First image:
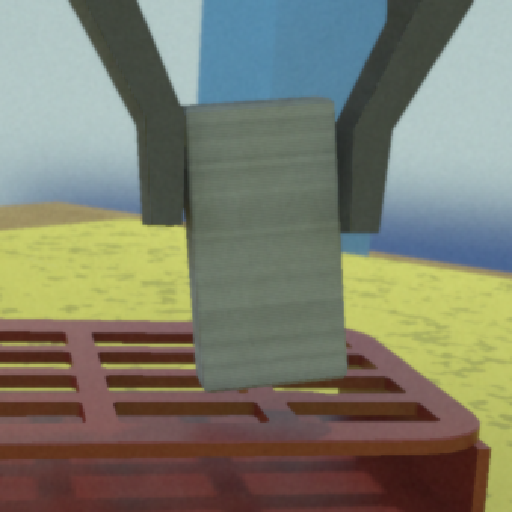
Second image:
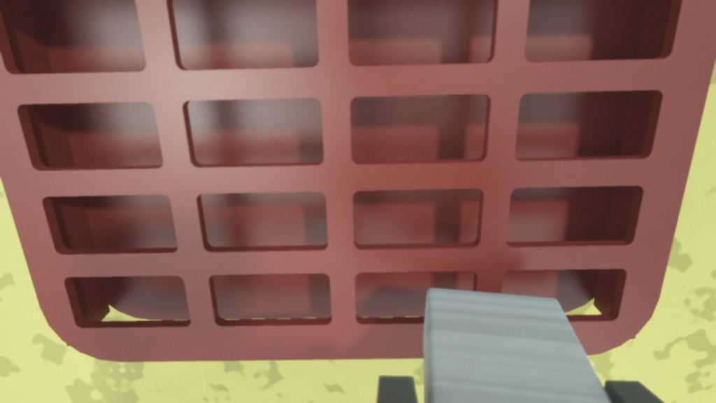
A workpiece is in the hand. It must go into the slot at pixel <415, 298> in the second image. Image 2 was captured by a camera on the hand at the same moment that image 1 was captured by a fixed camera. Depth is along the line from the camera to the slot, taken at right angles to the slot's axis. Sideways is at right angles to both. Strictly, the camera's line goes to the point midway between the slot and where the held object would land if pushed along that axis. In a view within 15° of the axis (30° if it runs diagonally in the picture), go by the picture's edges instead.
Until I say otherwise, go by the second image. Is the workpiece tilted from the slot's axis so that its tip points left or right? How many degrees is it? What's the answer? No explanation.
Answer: 7 deg right

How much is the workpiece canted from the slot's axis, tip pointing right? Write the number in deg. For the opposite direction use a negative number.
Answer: +7

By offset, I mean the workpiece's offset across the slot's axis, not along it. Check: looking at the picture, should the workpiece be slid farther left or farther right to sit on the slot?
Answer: Farther left

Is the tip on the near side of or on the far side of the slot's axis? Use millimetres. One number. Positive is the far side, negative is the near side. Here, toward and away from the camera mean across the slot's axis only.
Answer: +6.0

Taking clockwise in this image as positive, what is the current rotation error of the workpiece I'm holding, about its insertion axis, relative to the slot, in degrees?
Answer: +2°
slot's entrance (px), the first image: (190, 412)
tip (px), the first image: (271, 377)
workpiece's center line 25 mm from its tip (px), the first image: (263, 261)
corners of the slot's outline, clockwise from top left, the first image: (112, 401), (255, 401), (271, 422), (119, 423)
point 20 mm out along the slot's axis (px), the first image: (195, 319)
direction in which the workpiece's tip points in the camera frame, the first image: [0.06, 0.98, 0.21]
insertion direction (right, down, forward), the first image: [-0.07, 0.98, 0.18]
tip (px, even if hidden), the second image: (487, 317)
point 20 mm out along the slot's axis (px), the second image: (426, 347)
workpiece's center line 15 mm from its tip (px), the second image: (497, 357)
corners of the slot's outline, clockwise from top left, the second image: (354, 272), (477, 270), (473, 323), (356, 324)
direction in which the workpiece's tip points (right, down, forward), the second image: [0.14, -0.33, 0.93]
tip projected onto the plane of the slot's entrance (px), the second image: (479, 299)
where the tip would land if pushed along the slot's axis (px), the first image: (268, 412)
